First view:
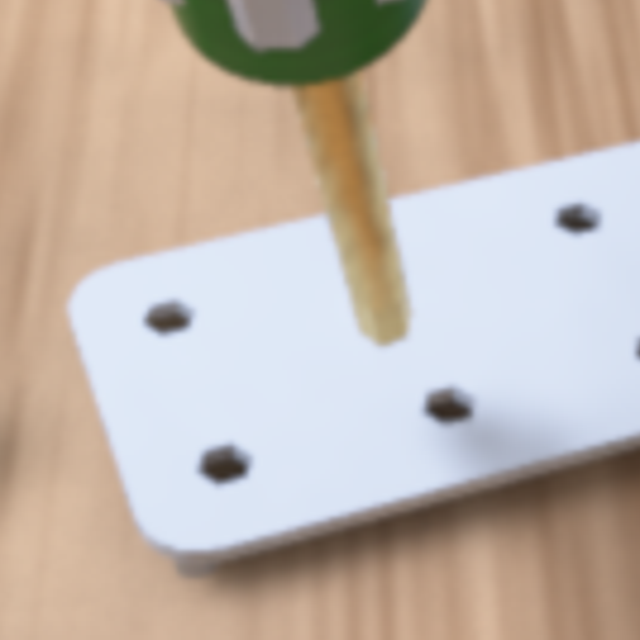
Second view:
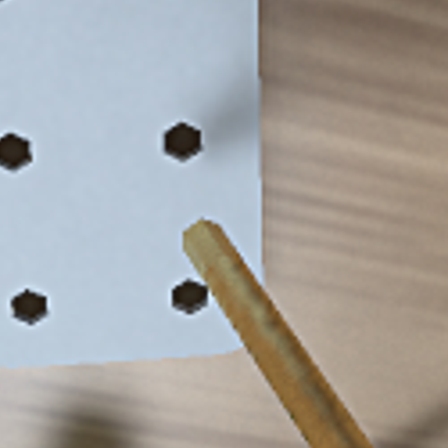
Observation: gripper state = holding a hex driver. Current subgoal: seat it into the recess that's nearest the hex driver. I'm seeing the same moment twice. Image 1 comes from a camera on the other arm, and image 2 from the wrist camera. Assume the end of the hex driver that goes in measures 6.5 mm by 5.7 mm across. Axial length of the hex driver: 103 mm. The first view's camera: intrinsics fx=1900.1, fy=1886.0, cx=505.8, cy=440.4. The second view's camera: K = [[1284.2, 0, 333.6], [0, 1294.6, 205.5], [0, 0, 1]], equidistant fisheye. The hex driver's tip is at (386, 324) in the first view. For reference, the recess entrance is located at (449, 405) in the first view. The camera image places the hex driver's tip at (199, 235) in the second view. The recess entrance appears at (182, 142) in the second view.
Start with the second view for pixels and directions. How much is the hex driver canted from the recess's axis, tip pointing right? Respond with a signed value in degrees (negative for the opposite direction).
-17
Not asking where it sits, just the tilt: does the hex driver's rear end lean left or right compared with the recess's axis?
right
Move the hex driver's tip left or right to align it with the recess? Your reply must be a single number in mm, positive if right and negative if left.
-0.9
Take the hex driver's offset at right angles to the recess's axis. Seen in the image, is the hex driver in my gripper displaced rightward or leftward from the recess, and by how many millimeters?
Rightward, 0.9 mm
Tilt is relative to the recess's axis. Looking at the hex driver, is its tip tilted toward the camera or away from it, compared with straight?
toward
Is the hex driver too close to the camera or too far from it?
Too far
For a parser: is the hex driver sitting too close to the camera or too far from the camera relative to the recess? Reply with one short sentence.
It is too far from the camera.
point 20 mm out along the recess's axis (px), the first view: (446, 282)
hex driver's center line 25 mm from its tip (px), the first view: (359, 214)
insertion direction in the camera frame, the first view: [-0.01, 0.69, 0.73]
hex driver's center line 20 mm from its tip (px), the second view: (253, 316)
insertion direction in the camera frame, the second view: [-0.15, -0.43, 0.89]
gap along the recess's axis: 17.3 mm
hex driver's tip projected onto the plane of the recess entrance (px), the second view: (193, 186)
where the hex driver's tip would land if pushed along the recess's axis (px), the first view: (392, 429)
